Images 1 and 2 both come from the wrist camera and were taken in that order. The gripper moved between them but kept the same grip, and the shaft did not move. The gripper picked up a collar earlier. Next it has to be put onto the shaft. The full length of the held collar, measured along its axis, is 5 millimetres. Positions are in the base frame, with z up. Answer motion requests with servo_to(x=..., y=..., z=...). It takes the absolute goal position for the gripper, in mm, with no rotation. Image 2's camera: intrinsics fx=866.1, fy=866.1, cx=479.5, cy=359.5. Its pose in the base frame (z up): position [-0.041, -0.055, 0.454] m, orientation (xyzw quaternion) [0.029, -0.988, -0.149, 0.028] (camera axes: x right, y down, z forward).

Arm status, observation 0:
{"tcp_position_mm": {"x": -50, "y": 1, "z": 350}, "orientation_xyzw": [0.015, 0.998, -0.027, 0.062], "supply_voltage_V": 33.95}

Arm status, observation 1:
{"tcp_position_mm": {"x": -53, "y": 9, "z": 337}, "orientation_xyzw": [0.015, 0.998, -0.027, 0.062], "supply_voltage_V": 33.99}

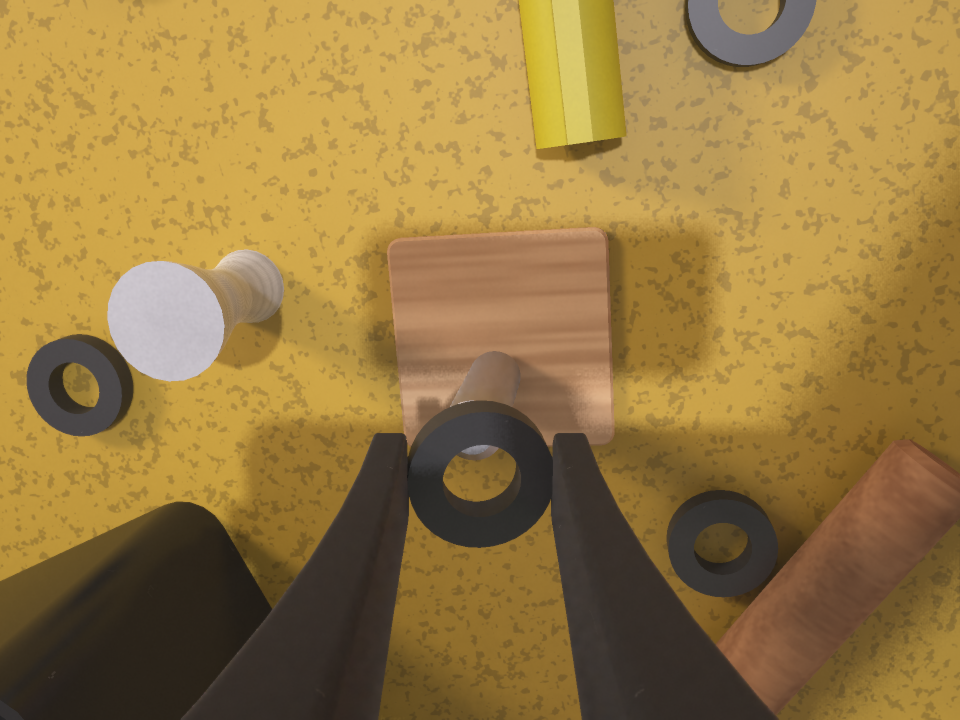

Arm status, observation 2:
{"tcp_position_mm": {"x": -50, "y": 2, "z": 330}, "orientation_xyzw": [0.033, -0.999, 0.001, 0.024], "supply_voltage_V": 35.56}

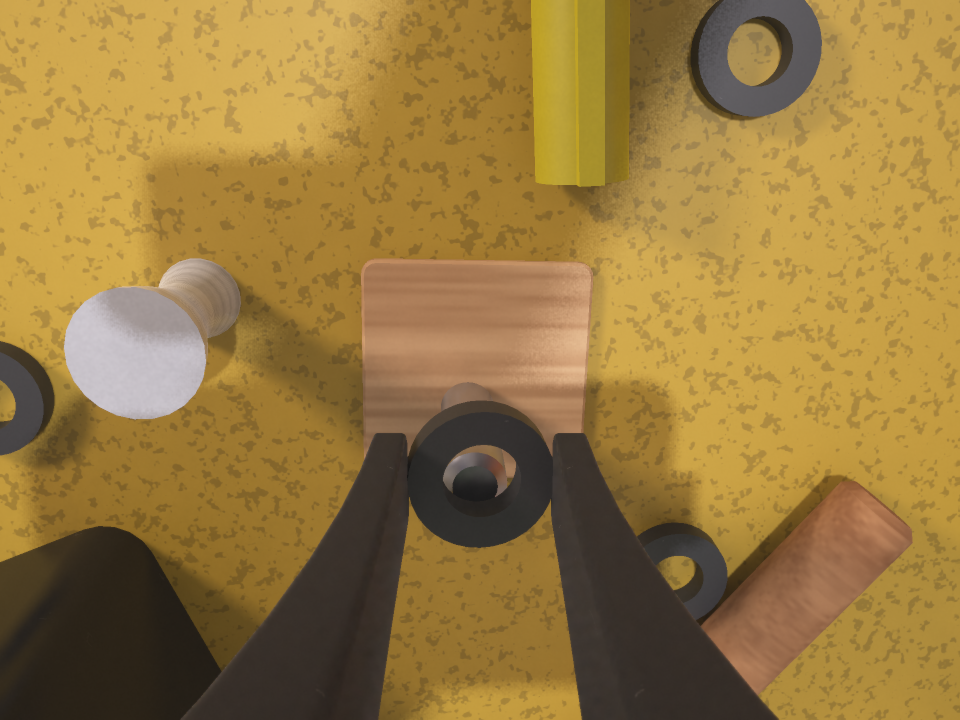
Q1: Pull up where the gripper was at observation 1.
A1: {"x": -53, "y": 9, "z": 337}
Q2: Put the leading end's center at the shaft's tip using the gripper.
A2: servo_to(x=-50, y=6, z=328)
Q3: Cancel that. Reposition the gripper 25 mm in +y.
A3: servo_to(x=-50, y=27, z=330)
